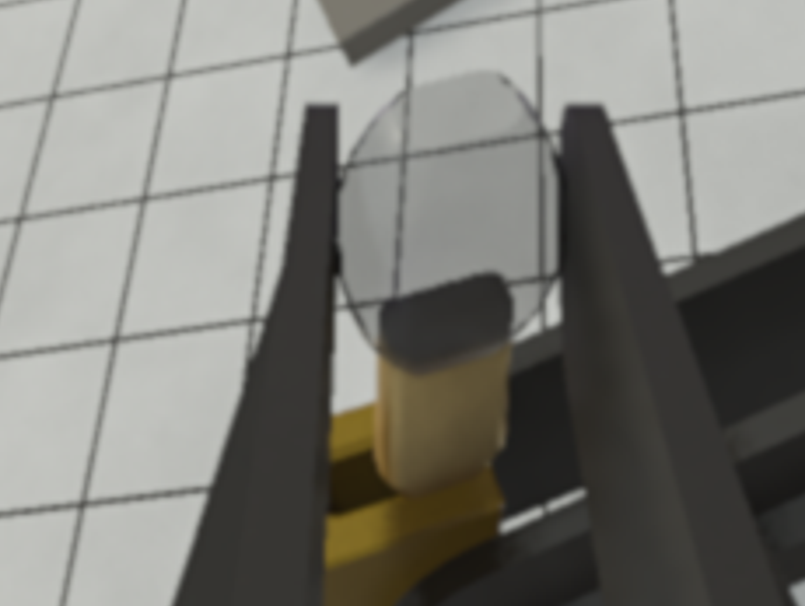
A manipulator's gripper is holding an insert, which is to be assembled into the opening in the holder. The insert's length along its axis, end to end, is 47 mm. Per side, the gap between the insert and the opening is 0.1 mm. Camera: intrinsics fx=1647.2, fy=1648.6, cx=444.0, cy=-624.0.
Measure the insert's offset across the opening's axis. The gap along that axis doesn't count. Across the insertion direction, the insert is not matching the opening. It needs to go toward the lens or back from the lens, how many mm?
Back from the lens, 1.4 mm.
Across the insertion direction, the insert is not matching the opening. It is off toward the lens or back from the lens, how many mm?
Toward the lens, 1.4 mm.
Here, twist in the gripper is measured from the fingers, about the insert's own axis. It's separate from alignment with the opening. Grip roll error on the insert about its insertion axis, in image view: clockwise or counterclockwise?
counterclockwise
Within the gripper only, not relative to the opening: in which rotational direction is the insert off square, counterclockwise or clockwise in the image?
Counterclockwise
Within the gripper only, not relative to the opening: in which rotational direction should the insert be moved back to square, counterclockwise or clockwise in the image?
Clockwise
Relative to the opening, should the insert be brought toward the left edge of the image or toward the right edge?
It should be brought toward the left edge.
